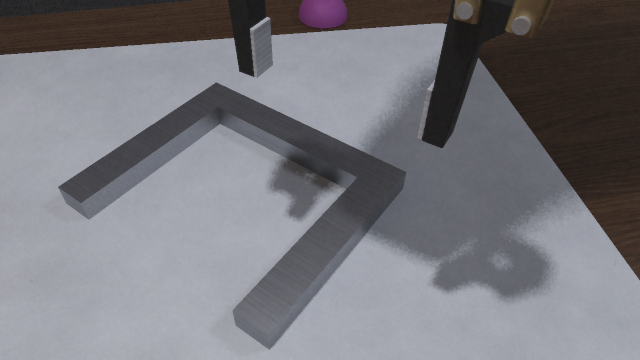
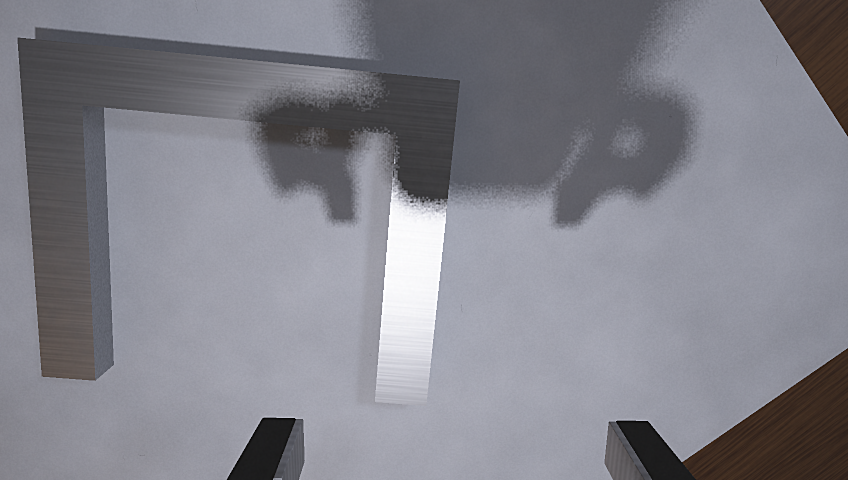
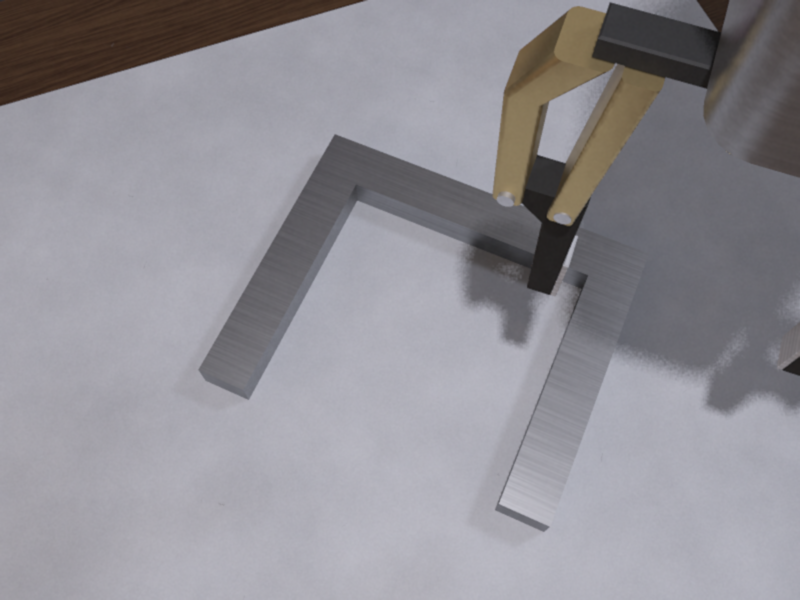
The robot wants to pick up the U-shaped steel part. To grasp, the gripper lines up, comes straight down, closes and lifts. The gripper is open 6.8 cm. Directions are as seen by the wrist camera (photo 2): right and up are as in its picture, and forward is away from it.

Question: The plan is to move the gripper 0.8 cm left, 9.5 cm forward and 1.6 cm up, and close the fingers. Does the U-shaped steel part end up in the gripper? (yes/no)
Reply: no
